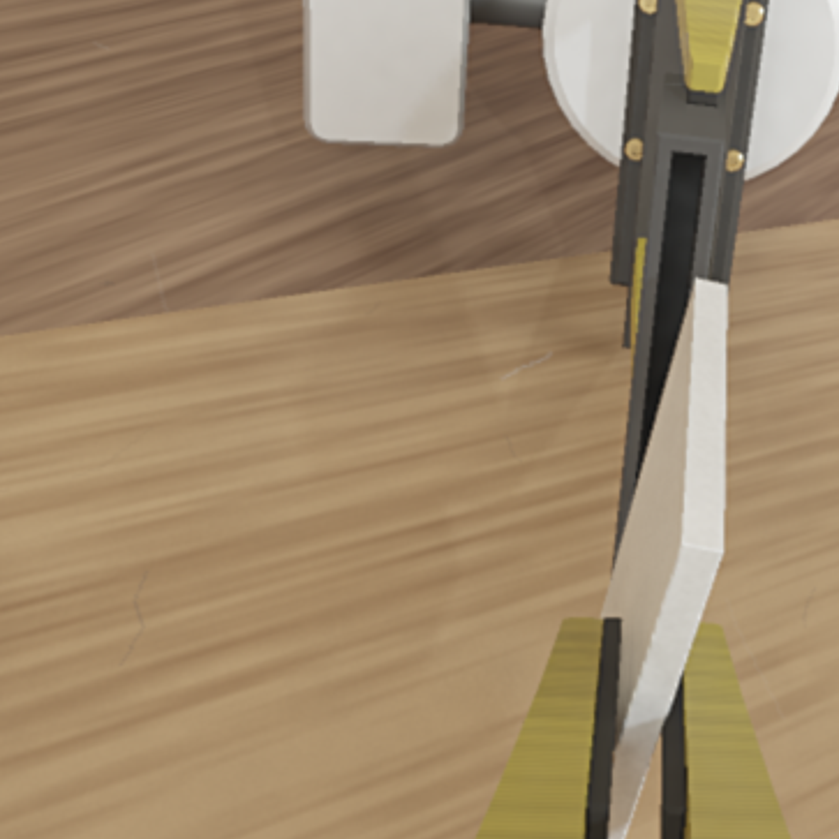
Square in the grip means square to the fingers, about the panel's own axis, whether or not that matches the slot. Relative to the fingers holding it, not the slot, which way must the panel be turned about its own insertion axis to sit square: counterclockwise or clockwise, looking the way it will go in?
Counterclockwise

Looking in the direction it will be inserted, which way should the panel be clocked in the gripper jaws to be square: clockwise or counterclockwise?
Counterclockwise

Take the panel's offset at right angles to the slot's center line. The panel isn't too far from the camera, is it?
Yes, it is.

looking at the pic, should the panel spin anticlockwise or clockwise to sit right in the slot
anticlockwise

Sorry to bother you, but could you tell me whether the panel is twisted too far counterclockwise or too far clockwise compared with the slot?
Clockwise

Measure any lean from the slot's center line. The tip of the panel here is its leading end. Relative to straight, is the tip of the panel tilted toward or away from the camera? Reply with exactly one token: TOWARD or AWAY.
TOWARD

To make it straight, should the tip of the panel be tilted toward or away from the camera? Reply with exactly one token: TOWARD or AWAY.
AWAY

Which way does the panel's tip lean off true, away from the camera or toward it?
Toward
